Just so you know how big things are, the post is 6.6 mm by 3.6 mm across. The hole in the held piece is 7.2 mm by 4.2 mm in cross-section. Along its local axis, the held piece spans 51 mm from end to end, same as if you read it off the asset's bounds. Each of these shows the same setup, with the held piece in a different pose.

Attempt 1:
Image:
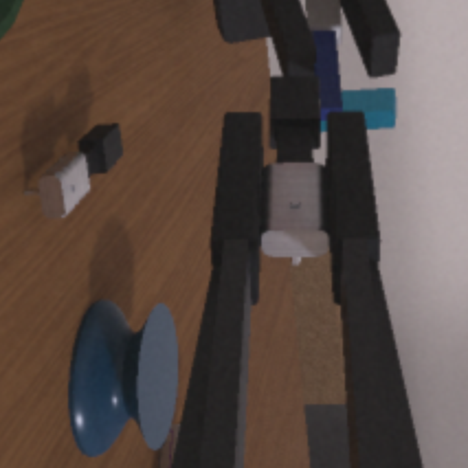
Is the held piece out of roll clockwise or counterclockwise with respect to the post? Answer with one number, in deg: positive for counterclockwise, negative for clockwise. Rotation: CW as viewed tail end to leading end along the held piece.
0
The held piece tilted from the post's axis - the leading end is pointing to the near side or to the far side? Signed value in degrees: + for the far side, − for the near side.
0
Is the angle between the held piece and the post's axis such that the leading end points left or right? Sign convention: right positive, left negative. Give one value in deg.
0
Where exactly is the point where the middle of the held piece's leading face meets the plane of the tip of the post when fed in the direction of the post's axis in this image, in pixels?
[294, 85]

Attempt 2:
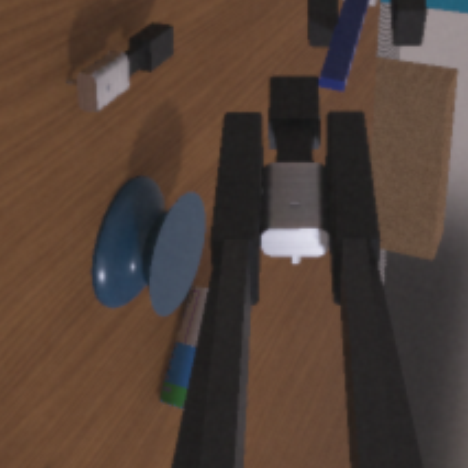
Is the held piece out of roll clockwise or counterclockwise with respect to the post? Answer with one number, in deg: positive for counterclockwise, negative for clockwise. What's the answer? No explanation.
3
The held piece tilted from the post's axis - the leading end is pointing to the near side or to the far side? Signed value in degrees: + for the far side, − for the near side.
13
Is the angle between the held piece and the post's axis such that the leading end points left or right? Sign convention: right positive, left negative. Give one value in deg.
-12
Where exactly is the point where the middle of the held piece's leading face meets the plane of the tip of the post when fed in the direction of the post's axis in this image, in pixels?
[302, 66]

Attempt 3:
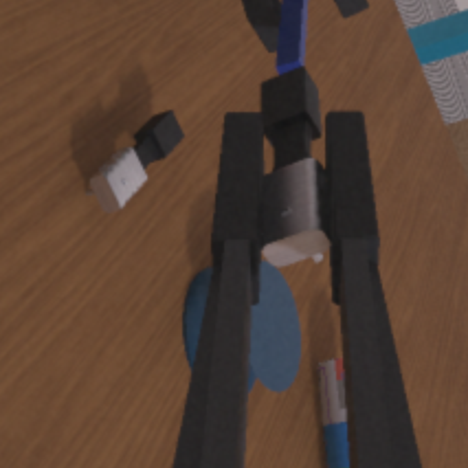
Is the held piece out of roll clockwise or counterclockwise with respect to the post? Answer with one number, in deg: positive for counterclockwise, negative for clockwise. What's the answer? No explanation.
5
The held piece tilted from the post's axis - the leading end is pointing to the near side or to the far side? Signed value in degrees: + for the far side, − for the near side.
2
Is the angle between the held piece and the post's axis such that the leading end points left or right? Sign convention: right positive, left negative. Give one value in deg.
-4
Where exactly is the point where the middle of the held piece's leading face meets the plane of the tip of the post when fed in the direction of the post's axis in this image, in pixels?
[292, 55]

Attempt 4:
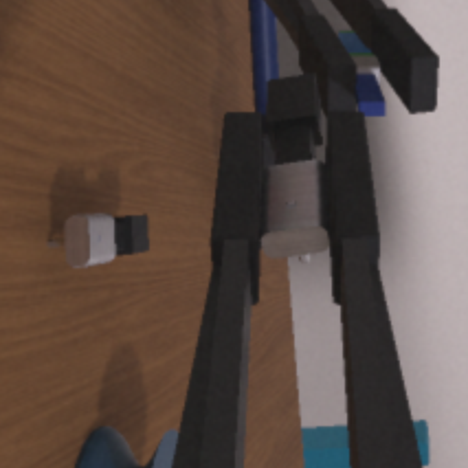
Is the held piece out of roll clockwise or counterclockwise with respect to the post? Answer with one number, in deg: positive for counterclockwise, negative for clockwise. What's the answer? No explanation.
10
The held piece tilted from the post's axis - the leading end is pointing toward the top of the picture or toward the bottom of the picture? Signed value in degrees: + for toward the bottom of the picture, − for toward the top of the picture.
-23
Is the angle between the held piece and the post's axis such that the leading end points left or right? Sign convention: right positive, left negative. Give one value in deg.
-1
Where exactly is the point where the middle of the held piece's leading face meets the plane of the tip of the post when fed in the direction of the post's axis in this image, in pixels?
[294, 86]

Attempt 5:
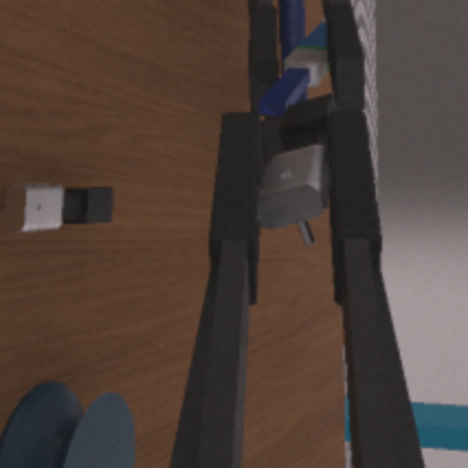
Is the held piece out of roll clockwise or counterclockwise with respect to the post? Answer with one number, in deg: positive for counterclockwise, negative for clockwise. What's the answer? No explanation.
20
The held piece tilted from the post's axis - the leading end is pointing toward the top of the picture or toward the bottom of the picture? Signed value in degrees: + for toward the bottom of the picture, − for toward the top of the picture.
-4
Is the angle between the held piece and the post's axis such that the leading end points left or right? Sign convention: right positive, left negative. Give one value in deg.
-4
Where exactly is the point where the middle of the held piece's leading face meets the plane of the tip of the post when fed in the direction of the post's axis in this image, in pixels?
[315, 113]

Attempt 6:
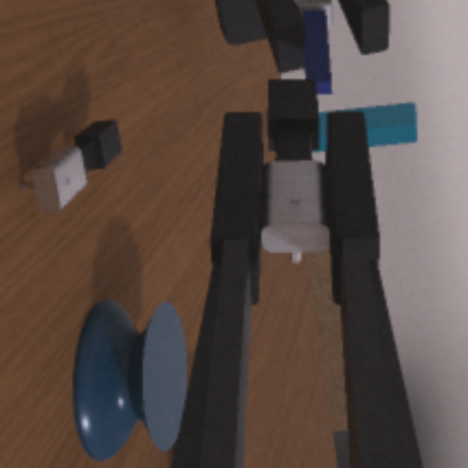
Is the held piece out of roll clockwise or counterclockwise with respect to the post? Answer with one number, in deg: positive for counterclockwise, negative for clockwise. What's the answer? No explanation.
-3
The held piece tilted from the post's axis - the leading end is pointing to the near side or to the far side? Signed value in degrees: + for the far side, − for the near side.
1
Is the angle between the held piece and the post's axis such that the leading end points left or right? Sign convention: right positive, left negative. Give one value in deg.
-1
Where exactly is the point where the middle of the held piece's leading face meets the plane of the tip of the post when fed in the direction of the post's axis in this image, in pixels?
[292, 89]

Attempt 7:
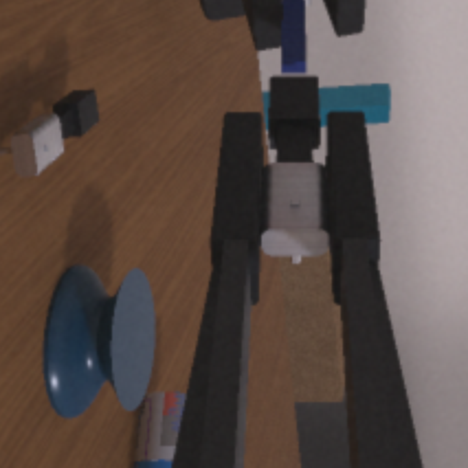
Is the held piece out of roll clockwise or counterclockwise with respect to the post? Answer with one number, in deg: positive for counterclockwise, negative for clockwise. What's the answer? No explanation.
0
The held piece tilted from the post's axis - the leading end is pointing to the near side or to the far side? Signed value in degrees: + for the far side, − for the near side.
0
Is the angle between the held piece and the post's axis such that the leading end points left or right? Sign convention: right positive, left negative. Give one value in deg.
0
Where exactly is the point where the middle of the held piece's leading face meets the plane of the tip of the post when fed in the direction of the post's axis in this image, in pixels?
[293, 67]
